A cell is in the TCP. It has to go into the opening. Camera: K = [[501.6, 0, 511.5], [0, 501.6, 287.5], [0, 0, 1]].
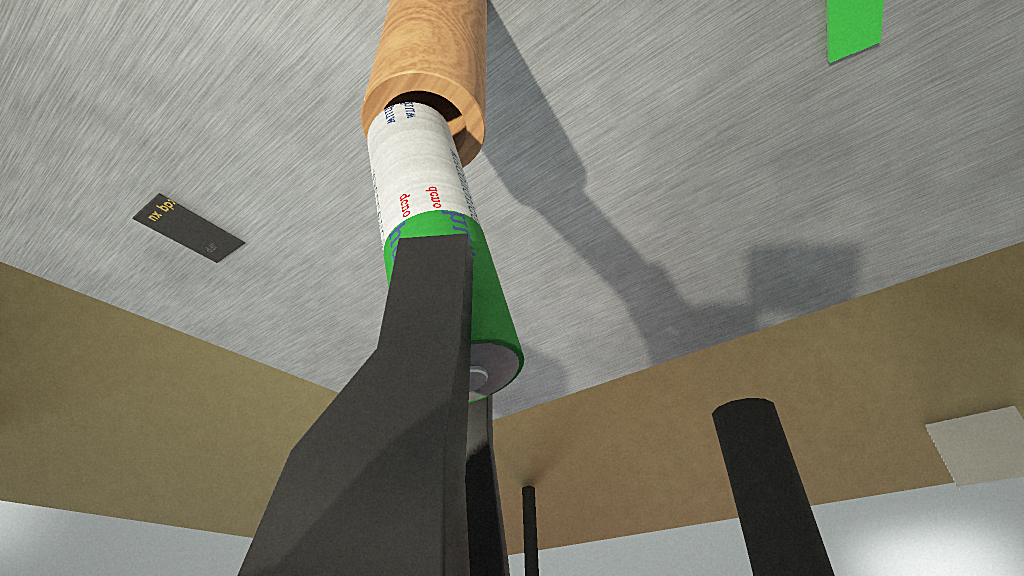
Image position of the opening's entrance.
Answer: (424,129)

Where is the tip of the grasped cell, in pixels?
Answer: (409,139)

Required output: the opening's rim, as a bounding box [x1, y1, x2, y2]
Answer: [380, 90, 466, 163]

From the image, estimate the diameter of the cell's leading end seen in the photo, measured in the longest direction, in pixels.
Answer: 83

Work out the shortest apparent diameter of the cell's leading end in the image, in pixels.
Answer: 72

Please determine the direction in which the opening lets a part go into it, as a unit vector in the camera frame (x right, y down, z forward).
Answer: [-0.02, -0.80, 0.60]

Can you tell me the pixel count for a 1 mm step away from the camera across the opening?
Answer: 3.1

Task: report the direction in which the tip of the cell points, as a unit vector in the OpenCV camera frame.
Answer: [-0.26, -0.75, 0.61]

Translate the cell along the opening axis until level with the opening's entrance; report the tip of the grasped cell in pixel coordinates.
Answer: (413,118)

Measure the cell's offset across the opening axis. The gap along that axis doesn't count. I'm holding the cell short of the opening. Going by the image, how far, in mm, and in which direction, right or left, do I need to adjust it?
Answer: 3.2 mm, right

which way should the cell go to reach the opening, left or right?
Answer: right

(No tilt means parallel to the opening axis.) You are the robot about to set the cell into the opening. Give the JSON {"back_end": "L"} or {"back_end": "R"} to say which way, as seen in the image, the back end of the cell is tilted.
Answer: {"back_end": "R"}

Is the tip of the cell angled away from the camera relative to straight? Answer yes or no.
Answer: yes

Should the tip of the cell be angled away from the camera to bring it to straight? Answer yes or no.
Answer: no

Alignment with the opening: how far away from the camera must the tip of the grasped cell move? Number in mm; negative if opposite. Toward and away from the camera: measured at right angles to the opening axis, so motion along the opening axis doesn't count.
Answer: 2.6

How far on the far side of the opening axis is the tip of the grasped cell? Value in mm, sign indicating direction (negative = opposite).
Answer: -2.6
